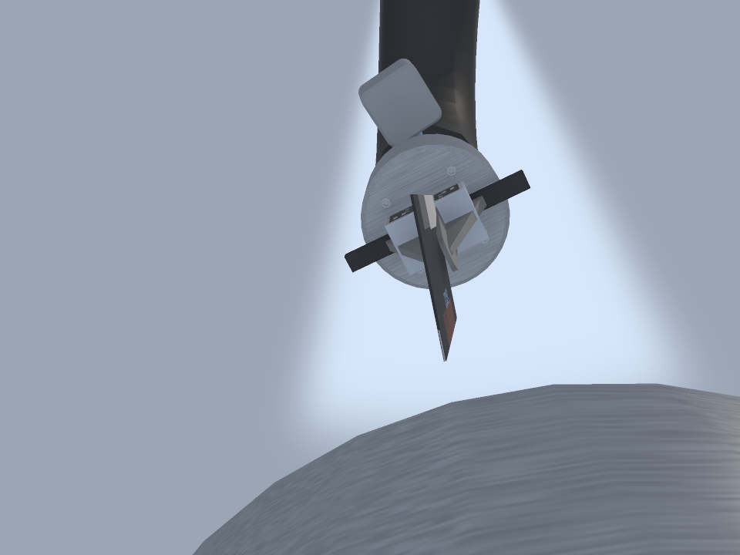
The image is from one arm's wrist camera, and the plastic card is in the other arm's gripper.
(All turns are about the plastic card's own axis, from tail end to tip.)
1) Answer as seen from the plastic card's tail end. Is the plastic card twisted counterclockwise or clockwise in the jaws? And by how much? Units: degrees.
counterclockwise, 14°
